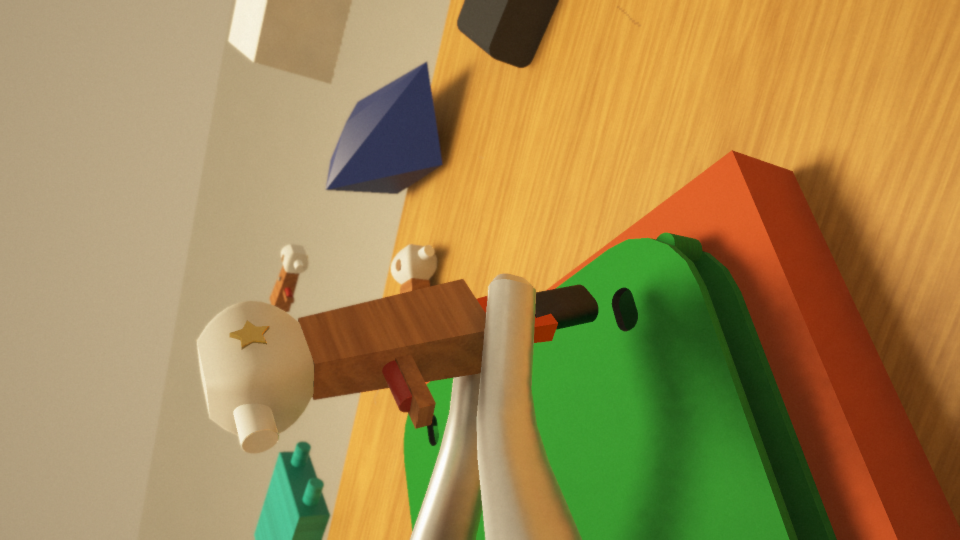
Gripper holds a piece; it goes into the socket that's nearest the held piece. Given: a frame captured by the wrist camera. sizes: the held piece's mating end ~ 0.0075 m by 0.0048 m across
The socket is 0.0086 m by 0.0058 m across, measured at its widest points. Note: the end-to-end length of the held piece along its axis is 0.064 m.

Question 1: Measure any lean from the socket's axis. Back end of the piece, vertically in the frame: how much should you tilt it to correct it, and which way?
15.1°, up
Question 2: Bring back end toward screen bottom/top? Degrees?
Toward screen top, 15.1°
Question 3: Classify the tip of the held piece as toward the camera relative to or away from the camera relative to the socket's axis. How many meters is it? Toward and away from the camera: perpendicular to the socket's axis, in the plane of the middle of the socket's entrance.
0.0028 m toward
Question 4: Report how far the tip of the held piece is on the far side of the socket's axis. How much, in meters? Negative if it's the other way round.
-0.0028
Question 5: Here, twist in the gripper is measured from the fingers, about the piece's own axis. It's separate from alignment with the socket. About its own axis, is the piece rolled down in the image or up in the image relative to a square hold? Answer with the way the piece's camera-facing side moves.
up
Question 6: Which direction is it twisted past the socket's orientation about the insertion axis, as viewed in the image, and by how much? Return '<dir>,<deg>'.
counterclockwise,23.2
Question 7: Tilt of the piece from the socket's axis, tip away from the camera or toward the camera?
toward
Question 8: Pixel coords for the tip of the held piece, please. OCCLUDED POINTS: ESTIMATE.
(586, 302)
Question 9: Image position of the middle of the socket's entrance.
(624, 309)
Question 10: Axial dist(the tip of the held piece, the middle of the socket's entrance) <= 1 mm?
no
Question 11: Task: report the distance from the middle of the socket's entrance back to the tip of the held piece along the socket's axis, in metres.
0.0123
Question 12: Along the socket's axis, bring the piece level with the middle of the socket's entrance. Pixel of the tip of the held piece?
(635, 308)
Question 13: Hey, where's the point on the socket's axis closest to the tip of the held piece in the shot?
(576, 303)
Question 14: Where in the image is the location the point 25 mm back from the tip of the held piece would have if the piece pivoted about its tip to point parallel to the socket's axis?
(468, 288)
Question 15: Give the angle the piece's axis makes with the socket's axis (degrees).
16.3
